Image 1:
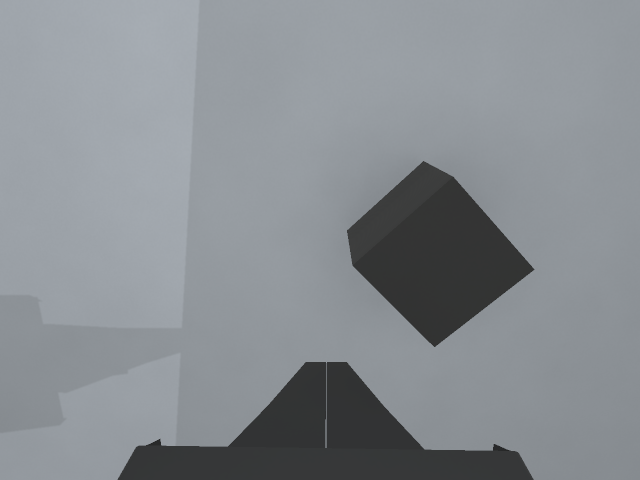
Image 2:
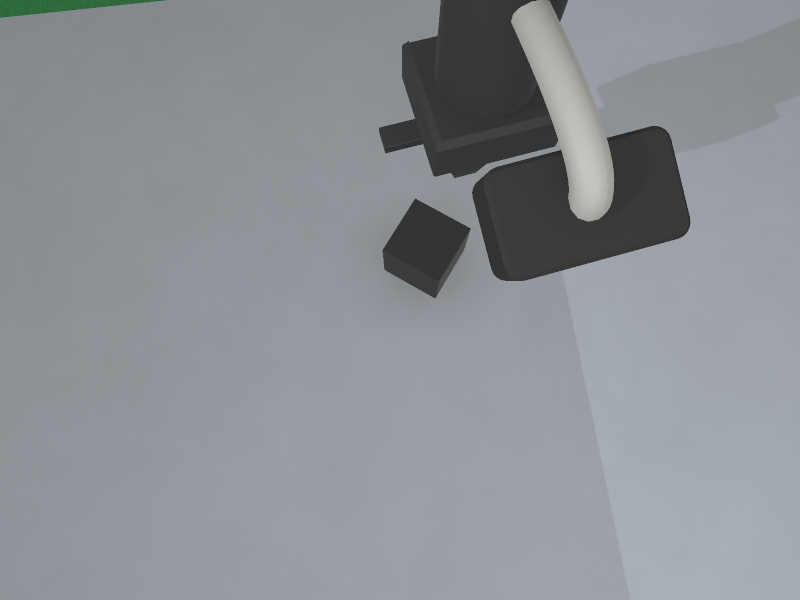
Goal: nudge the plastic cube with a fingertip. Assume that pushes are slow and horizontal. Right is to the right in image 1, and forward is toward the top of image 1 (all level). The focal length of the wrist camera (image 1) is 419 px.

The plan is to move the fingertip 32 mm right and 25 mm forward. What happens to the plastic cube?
It slides, and turns counterclockwise by about 20° (seen from above).
